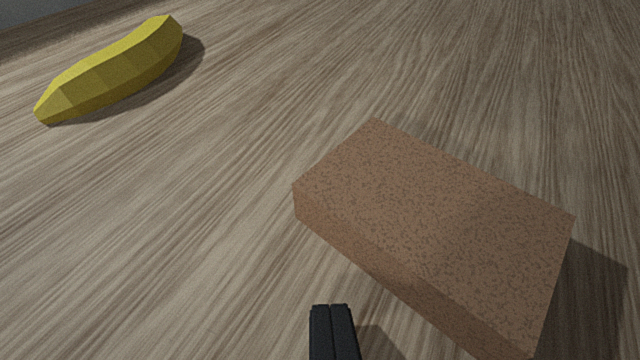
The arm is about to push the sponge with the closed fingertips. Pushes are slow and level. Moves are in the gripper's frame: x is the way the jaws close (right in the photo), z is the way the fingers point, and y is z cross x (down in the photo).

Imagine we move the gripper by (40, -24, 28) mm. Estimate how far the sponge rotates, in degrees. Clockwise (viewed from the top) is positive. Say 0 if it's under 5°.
0
